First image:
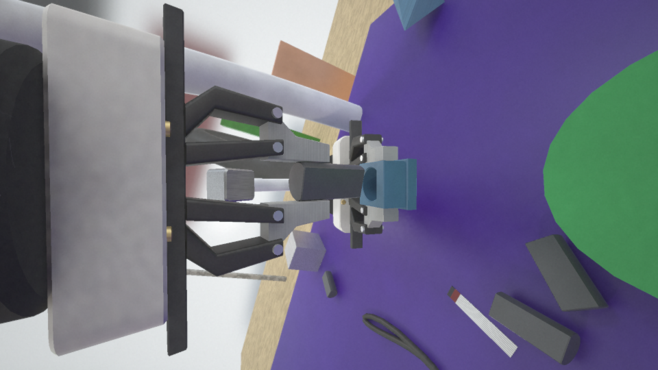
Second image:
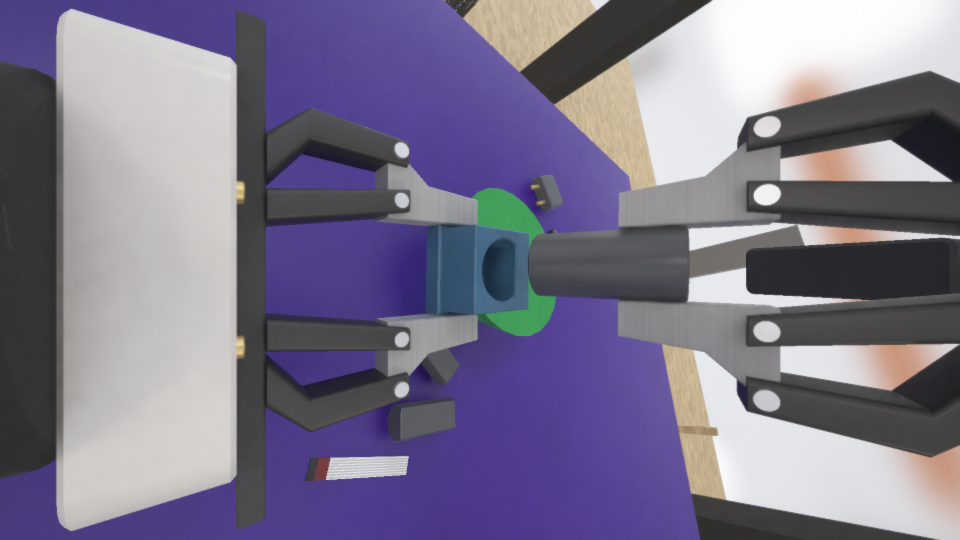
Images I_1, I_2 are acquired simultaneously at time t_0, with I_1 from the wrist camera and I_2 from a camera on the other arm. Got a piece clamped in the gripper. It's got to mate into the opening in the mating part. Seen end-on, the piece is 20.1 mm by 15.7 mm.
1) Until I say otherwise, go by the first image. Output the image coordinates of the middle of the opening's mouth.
(370, 184)
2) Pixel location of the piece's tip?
(356, 181)
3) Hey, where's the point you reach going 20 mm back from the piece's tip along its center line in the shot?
(330, 181)
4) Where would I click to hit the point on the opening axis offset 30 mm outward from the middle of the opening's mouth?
(327, 184)
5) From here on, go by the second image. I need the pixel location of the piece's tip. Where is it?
(538, 264)
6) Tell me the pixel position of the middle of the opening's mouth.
(504, 270)
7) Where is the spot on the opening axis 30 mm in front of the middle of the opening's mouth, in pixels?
(586, 270)
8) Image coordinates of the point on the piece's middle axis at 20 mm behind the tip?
(603, 264)
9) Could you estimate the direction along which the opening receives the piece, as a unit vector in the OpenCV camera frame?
[-0.71, 0.00, 0.70]
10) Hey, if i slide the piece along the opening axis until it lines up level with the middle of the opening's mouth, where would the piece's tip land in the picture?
(510, 265)
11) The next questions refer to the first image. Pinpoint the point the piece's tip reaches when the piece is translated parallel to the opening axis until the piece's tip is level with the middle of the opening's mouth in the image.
(373, 181)
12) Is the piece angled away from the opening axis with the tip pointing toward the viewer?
no
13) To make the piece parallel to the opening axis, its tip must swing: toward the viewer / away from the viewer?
toward
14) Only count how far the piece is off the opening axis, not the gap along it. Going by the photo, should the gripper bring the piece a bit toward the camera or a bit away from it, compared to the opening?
A bit away from the camera, 3 mm.
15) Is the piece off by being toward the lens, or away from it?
Toward the lens, 3 mm.
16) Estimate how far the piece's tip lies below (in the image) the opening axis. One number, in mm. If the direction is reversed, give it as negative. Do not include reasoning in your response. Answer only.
-2
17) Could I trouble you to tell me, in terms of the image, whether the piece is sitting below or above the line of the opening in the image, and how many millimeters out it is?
Above, 2 mm
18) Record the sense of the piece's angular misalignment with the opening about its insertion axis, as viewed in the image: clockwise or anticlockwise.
clockwise
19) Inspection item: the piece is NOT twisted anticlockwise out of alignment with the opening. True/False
True
